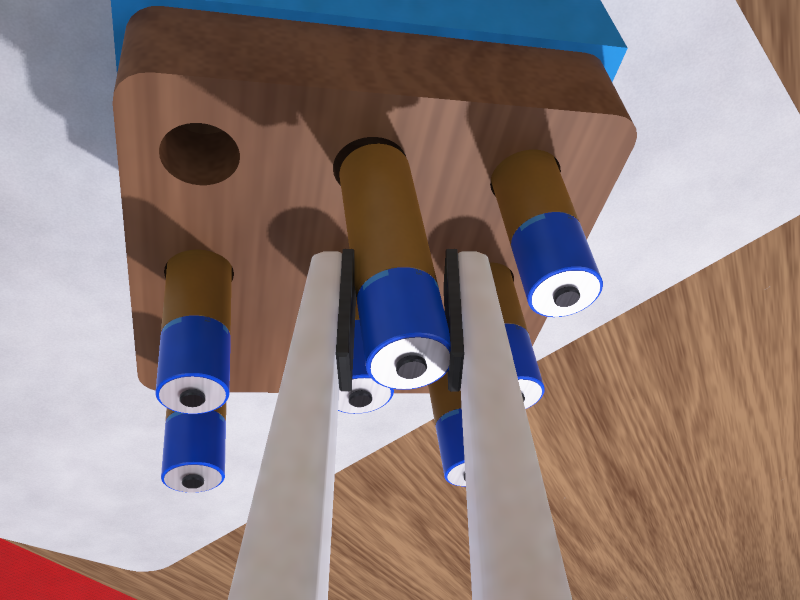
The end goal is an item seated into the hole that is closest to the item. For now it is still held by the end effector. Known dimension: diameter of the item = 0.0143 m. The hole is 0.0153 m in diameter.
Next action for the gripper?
Tilt the item's tail end 2 deg away from the viewer, pivoting on its tip. Shift the item 0.07 cm to the left. Then guide it straight in.
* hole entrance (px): (370, 167)
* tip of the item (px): (374, 171)
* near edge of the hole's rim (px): (365, 137)
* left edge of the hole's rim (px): (333, 173)
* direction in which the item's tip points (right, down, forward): [-0.14, -0.72, 0.68]
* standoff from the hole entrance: 0.21 cm
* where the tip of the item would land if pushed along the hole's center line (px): (373, 165)
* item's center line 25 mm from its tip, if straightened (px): (388, 261)
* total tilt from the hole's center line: 3 deg
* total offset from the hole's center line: 0.08 cm
